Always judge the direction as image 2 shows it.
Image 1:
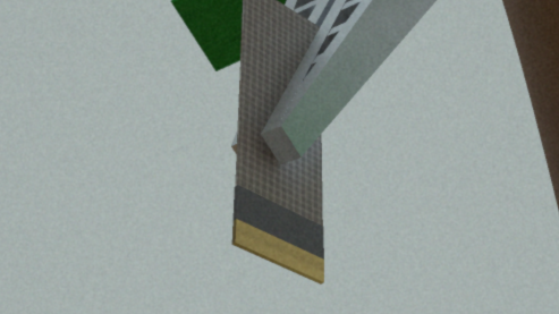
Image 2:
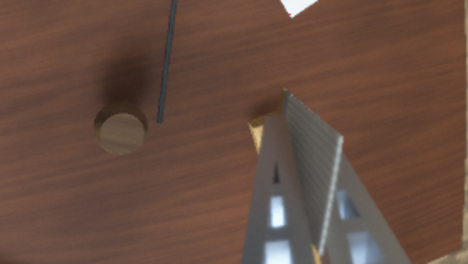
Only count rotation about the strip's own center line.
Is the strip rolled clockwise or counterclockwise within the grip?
clockwise
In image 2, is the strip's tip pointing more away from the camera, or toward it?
away
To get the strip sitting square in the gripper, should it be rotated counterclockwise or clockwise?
counterclockwise
